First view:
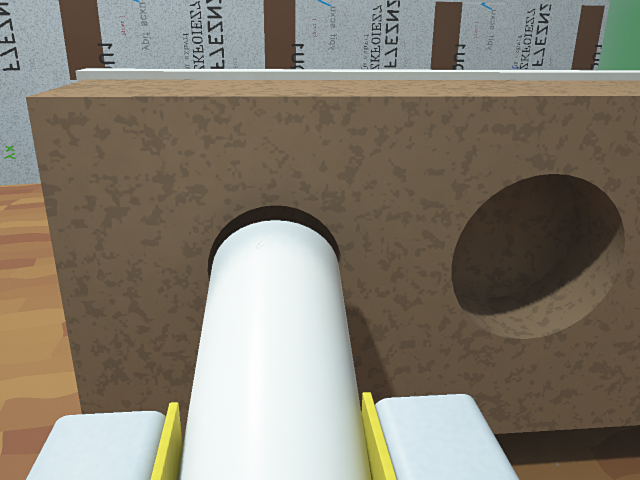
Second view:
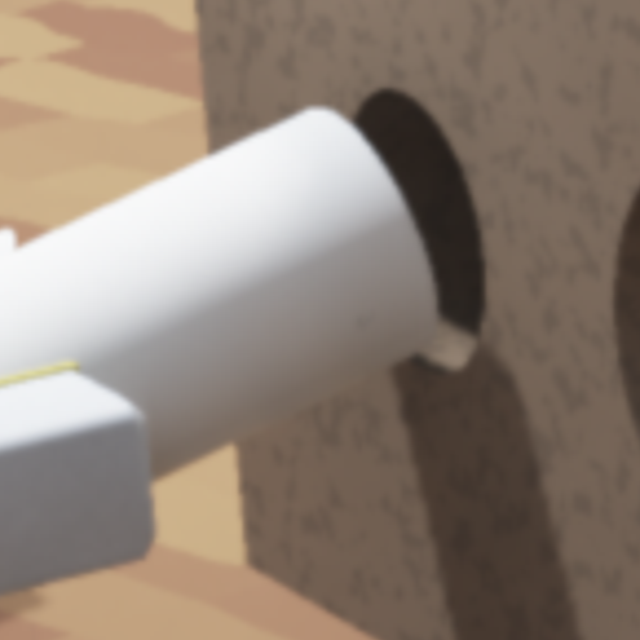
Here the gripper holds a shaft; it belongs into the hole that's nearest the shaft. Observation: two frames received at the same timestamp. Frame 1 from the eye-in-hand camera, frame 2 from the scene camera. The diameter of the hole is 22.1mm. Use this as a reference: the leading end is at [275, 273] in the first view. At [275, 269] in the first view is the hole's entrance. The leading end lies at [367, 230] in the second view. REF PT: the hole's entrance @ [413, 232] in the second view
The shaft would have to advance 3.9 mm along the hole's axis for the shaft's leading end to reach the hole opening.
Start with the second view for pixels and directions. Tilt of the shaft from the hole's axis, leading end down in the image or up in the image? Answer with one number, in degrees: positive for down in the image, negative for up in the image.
-11.9
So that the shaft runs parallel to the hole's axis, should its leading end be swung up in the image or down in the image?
Down
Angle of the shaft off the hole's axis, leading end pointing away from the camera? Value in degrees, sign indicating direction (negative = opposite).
-5.9
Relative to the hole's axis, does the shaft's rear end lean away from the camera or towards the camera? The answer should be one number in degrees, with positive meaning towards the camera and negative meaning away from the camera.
-5.9
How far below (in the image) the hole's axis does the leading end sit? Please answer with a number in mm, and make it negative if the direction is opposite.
-1
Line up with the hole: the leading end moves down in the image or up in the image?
Down
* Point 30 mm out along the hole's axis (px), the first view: [281, 376]
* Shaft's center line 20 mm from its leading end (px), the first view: [275, 369]
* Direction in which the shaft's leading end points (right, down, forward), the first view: [-0.06, -0.56, 0.83]
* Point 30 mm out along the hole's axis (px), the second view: [57, 316]
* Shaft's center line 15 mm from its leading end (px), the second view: [196, 313]
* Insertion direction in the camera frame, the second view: [0.89, -0.24, 0.39]
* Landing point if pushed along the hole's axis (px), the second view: [412, 220]
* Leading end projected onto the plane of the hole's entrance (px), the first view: [275, 264]
